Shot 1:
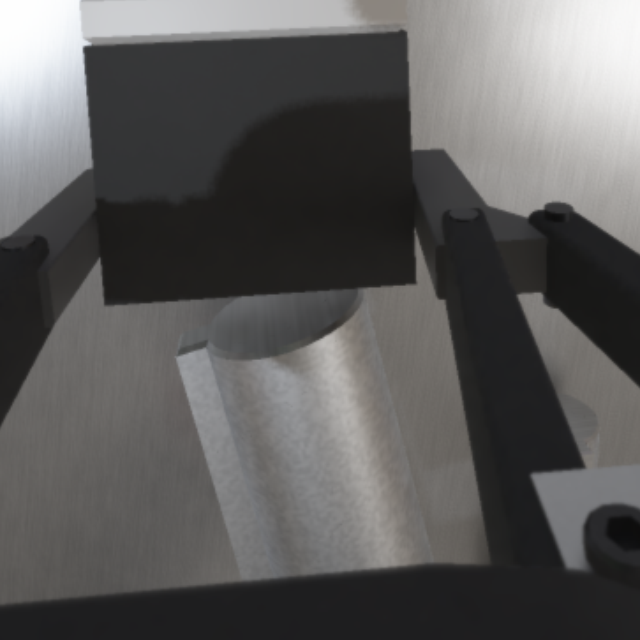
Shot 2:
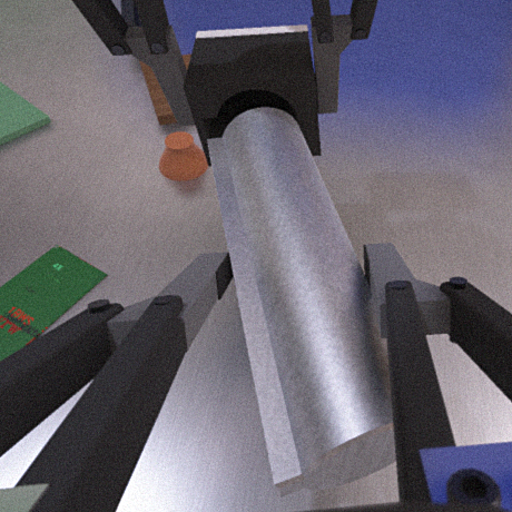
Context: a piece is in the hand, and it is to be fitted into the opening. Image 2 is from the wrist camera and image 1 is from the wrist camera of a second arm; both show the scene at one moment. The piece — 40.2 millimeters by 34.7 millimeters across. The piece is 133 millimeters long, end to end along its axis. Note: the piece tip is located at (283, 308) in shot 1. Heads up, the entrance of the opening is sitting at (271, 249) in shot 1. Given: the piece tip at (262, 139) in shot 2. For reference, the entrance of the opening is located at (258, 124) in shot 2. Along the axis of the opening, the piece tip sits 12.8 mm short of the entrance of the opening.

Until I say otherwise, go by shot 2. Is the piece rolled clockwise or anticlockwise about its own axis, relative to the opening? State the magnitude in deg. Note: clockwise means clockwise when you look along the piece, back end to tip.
clockwise, 6.3°

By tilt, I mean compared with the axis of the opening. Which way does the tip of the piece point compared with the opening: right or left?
Left

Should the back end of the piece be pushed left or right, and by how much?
Left, 11.4°
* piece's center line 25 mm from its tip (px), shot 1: (313, 414)
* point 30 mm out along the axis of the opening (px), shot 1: (279, 384)
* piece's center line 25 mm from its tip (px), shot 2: (274, 175)
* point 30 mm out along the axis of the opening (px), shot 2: (257, 166)
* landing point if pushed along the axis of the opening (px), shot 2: (262, 123)
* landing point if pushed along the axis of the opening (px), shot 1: (280, 249)
